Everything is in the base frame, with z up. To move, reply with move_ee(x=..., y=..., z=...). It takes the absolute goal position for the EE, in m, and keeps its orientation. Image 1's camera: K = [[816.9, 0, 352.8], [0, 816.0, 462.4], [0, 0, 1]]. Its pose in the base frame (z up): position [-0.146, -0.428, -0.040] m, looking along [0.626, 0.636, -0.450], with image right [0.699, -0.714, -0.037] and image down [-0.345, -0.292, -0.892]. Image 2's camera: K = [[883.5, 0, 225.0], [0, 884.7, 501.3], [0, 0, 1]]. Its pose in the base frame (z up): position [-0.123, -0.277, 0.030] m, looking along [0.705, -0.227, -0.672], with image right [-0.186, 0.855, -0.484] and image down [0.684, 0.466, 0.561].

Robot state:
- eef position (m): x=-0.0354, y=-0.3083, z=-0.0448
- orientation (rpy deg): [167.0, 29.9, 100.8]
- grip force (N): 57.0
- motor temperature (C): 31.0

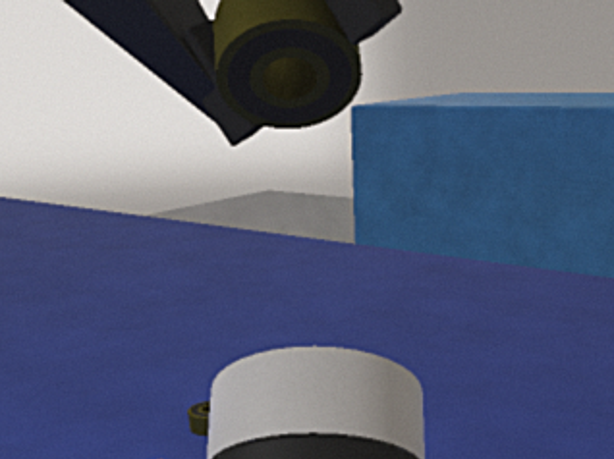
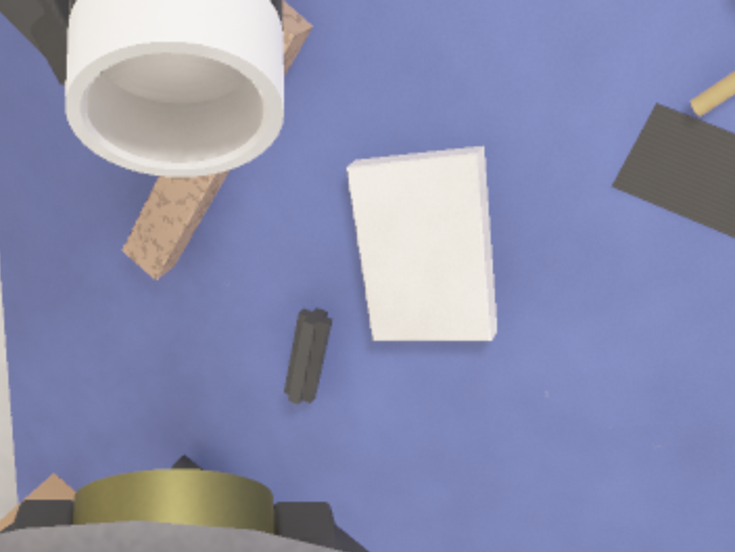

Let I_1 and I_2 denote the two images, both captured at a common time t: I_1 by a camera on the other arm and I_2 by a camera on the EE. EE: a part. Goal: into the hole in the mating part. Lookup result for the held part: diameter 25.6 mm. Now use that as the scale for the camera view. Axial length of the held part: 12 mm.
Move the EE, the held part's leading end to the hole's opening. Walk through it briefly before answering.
Now at x=-0.0354, y=-0.3083, z=-0.0448
Move by x=-0.0264, y=-0.0315, z=-0.0437
x: -0.0354 - 0.0264 = -0.0618
y: -0.3083 - 0.0315 = -0.3398
z: -0.0448 - 0.0437 = -0.0885
=> move_ee(x=-0.0618, y=-0.3398, z=-0.0885)

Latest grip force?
57.0 N
